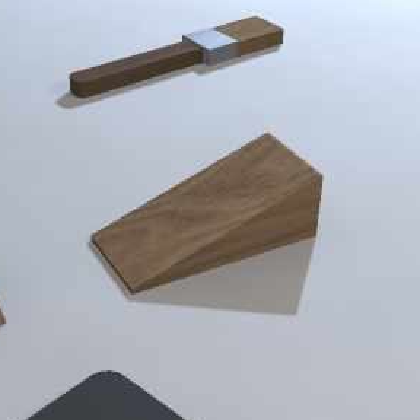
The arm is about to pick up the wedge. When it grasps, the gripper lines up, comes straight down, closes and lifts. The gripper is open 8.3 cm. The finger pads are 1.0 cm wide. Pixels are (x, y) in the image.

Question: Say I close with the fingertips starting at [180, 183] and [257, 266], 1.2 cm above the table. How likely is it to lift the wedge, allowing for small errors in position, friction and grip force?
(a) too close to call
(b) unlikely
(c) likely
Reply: c
